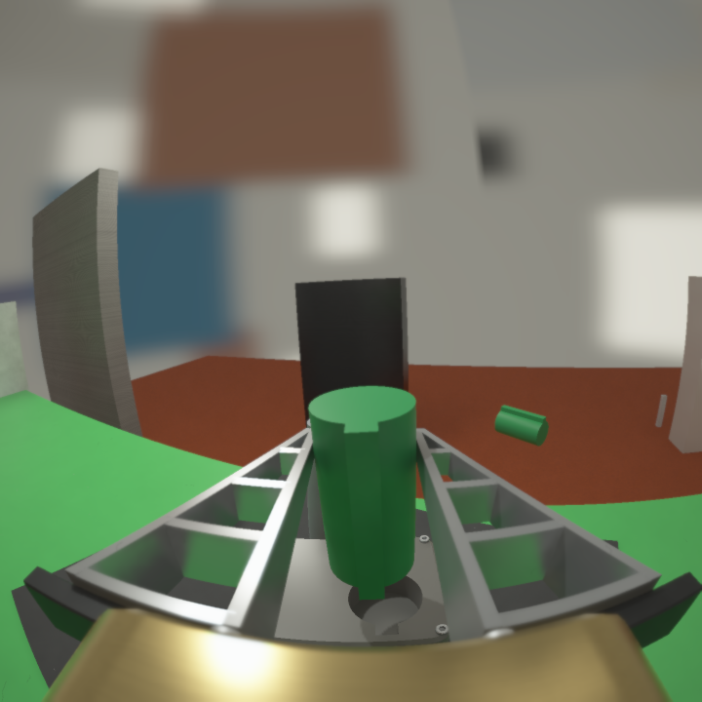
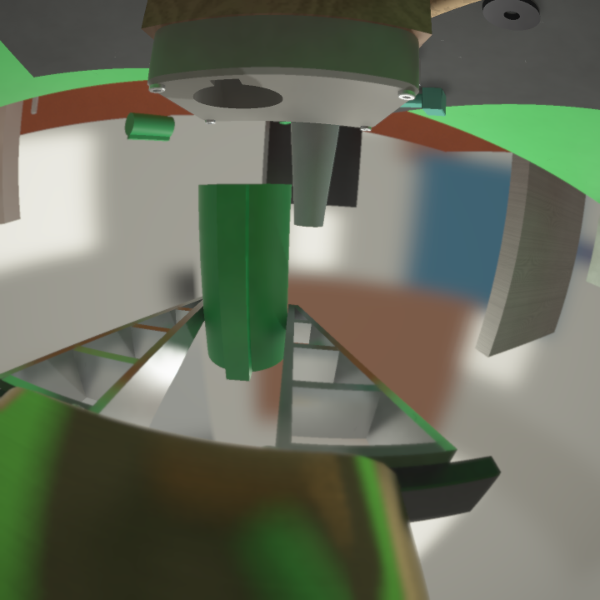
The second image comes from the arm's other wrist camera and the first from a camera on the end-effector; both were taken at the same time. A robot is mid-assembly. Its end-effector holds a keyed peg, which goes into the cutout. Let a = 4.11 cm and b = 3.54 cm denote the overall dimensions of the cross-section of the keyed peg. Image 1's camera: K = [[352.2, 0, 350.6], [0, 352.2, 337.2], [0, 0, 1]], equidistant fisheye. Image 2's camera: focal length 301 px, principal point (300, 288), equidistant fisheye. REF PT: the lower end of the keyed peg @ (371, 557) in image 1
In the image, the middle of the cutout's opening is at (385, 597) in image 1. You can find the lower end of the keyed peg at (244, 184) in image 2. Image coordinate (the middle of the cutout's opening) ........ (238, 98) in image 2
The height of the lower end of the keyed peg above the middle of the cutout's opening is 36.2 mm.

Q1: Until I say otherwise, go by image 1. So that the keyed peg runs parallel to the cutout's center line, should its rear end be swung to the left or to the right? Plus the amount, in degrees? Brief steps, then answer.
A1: Leading end at (371, 557)
50 mm back along its center line: (365, 458)
If it were straight, that would be at (368, 457)
The difference has a component of 2.9 px to the left
At about 2.86 px/mm, that's 2.9 / 2.86 = 1.0 mm
Its rear end leans asin(1.0 / 50) = 1° that way, so its leading end points to the right
Answer: right, 1 degree

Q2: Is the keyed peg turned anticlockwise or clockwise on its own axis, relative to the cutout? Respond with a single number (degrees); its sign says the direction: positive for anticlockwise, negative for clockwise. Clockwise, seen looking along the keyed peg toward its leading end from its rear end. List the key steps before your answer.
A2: Across its leading end, its midline runs from (329, 558) to (413, 555)
Matched to the cutout, that would run from (329, 558) to (413, 555)
So it's rolled about 0°
Answer: 0

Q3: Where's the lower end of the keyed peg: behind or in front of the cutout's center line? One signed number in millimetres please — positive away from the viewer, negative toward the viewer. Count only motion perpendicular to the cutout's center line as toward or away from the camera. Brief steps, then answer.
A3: Image 1: leading end at (371, 557), cutout at (385, 597)
Image 2: leading end at (244, 184), cutout at (238, 98)
Let g be the gap along the axis, d the offset away from image 1's camera, and s the offset to the right in image 1
s ≈ -6.0 mm
In image 1 it looks 17.3 mm out along the axis: 0.62 g + 0.78 d + 0.02 s = 17.3
In image 2 it looks 32.6 mm out along the axis: 0.96 g + 0.27 d + 0.06 s = 32.6
Solving: g = 36.1 mm, d = -6.4 mm
Answer: -6.4
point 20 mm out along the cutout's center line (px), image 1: (385, 571)
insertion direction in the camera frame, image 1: [0.05, 0.99, 0.16]
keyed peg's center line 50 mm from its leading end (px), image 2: (245, 306)
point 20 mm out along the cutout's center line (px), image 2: (234, 144)
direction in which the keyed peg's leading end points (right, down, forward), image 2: [0.04, -0.94, -0.33]
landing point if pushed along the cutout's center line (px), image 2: (250, 93)
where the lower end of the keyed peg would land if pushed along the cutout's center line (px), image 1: (372, 606)
